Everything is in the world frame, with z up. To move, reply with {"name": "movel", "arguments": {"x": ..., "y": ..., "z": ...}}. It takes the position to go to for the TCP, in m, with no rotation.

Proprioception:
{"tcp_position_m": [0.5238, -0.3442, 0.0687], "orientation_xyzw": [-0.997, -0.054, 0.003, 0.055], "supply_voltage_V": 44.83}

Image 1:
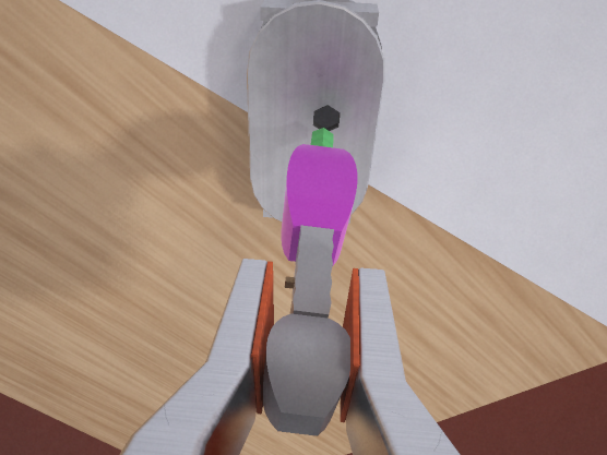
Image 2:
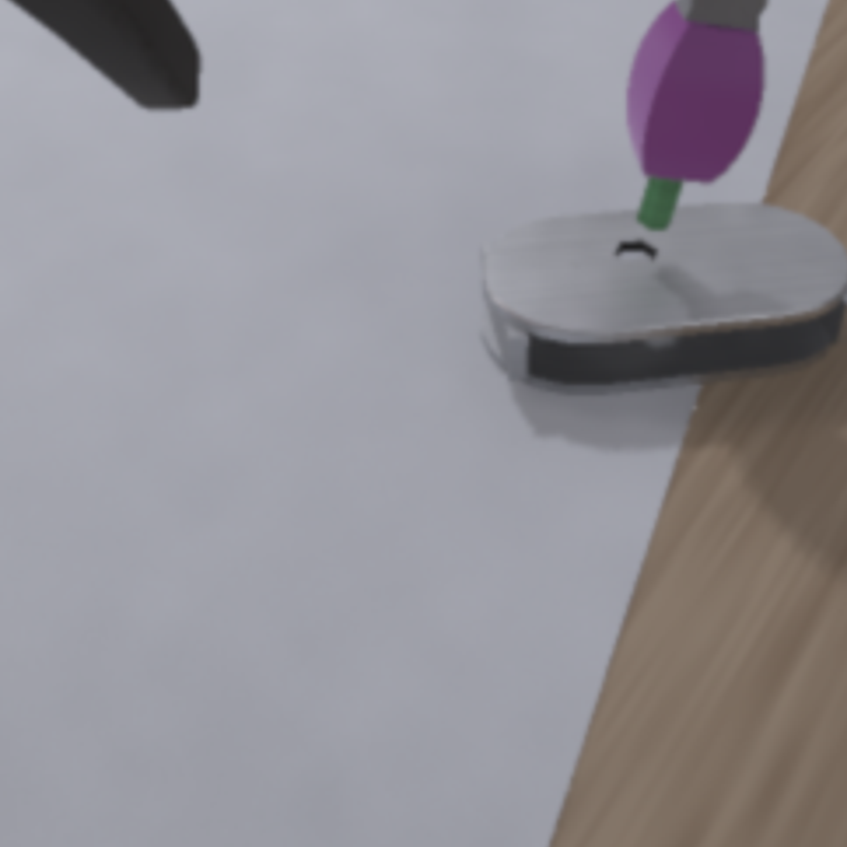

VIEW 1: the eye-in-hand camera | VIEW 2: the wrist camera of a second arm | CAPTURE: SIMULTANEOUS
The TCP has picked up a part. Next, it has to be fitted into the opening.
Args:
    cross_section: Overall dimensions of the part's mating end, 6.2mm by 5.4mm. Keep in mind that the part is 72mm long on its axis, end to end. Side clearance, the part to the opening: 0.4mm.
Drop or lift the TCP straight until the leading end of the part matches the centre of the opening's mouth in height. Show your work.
Now at [0.5238, -0.3442, 0.0687]
Move by [0.0000, 0.0000, -0.0062]
x: 0.5238 + 0.0000 = 0.5238
y: -0.3442 + 0.0000 = -0.3442
z: 0.0687 - 0.0062 = 0.0625
So: {"name": "movel", "arguments": {"x": 0.5238, "y": -0.3442, "z": 0.0625}}
